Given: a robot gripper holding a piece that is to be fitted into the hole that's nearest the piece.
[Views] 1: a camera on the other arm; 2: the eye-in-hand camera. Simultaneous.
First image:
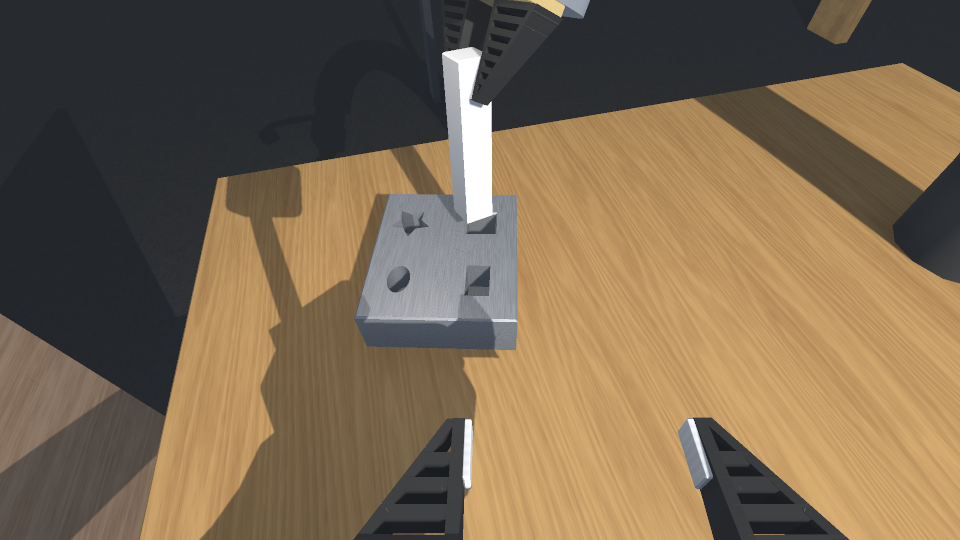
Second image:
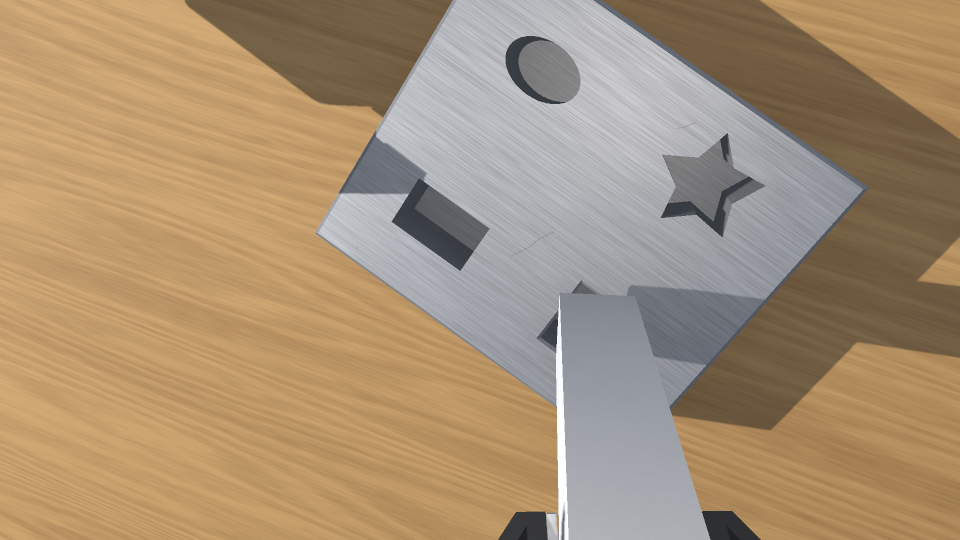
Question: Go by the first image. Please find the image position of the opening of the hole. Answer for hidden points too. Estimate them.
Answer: (481, 223)
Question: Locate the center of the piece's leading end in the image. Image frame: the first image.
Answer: (473, 213)
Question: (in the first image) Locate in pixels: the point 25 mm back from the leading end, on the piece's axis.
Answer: (471, 182)
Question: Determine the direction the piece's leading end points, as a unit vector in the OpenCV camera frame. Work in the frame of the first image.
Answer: [0.01, 0.73, 0.68]
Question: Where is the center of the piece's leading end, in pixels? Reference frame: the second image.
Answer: (594, 327)
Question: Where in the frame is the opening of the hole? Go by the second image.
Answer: (589, 332)
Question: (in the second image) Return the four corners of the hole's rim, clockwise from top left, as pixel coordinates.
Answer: (581, 284), (641, 326), (597, 379), (540, 338)
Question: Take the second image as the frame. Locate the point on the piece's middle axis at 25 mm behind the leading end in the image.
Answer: (600, 369)
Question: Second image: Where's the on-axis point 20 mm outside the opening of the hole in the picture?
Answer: (585, 358)
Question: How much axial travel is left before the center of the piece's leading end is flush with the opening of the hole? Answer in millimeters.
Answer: 10.8 mm
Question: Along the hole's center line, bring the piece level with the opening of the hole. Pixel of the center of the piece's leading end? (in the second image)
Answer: (596, 314)
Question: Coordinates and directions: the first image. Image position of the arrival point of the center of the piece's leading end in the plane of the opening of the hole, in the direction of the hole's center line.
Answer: (473, 224)
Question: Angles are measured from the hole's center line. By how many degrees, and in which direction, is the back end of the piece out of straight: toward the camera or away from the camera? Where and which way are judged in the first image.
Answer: 8°, away from the camera
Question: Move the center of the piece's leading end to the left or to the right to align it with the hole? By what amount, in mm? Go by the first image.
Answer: 5.6 mm right
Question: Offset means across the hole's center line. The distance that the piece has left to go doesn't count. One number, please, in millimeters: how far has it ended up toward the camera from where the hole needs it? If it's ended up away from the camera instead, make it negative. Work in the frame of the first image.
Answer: +1.2 mm
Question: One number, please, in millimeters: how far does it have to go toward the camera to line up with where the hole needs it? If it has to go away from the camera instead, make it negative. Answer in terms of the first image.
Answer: -1.2 mm
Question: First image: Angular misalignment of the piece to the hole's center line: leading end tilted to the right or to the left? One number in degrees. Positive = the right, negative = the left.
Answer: -1
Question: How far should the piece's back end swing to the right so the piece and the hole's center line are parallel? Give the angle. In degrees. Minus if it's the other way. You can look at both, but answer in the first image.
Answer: -1
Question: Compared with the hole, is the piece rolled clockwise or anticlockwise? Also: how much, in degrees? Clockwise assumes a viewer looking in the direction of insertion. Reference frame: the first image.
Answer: 32° anticlockwise
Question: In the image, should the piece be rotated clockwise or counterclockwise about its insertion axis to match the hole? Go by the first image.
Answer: clockwise
